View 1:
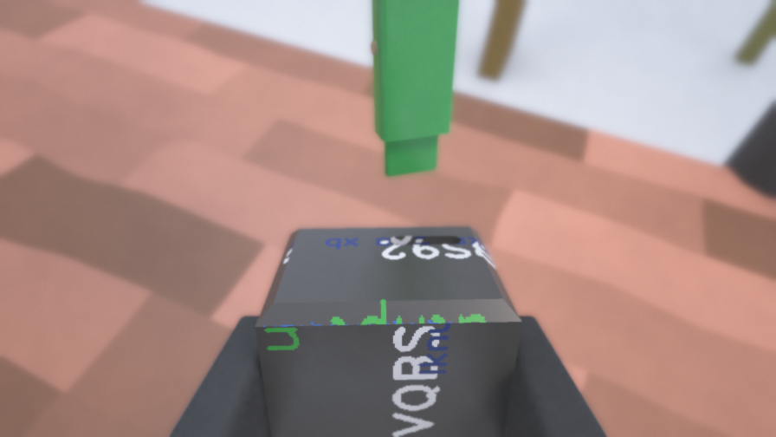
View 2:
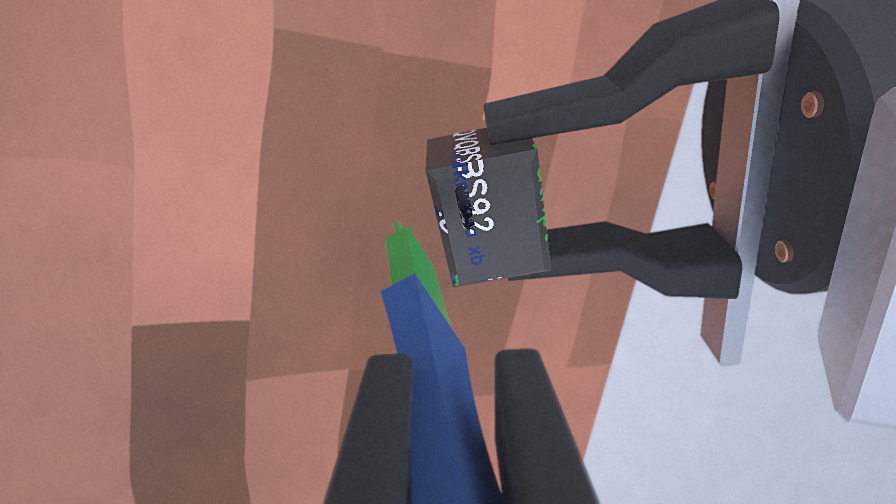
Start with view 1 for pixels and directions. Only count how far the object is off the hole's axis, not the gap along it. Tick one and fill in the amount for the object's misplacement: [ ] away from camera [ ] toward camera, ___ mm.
Away from camera, 13.1 mm

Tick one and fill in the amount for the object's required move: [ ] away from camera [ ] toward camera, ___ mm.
Toward camera, 13.1 mm

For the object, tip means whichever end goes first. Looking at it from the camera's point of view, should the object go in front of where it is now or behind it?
front

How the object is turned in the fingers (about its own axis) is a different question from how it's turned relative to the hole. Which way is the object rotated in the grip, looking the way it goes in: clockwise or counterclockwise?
counterclockwise

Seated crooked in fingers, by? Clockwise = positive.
-25°

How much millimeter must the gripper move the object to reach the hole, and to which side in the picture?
2.7 mm to the right

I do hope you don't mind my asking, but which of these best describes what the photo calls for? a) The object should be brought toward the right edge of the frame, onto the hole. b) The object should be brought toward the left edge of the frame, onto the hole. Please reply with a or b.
a

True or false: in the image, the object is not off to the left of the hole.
False

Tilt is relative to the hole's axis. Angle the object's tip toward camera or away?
toward

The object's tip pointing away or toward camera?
away

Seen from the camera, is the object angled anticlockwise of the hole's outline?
Yes
